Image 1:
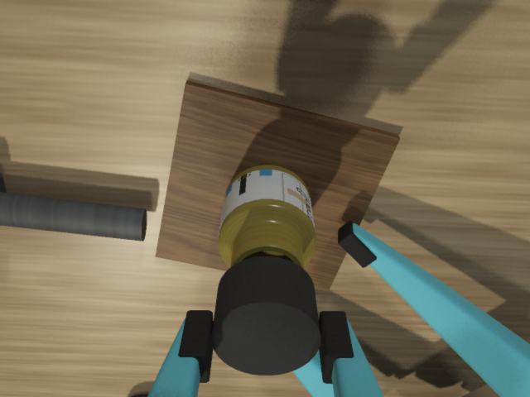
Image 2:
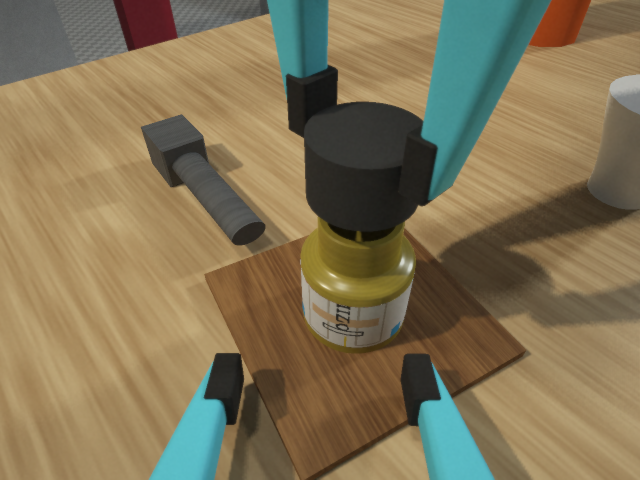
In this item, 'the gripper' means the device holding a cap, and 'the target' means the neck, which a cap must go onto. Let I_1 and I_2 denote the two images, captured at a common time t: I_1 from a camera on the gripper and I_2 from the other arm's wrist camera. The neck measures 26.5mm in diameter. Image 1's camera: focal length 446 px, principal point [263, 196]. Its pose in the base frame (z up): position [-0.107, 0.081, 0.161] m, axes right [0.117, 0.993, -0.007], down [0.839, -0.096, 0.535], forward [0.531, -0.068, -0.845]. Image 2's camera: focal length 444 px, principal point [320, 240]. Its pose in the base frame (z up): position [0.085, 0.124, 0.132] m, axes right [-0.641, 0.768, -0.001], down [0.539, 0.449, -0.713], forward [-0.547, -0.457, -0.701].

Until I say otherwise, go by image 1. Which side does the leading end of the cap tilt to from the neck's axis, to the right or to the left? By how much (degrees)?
0 deg
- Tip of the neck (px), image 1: [267, 274]
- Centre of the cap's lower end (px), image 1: [266, 292]
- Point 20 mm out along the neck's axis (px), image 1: [267, 317]
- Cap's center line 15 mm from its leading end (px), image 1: [266, 327]
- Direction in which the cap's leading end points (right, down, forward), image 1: [0.01, -0.54, 0.84]
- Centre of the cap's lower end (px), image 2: [362, 193]
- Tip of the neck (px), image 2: [361, 216]
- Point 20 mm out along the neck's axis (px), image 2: [366, 161]
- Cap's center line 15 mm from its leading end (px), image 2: [365, 149]
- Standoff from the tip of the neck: 8.8 mm
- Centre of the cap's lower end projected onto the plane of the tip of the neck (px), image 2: [360, 216]
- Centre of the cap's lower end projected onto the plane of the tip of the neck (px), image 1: [266, 275]

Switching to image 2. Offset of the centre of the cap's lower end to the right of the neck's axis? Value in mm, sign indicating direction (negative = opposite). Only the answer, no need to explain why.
-0.4

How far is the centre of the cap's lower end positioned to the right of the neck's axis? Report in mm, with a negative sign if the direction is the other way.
-0.4
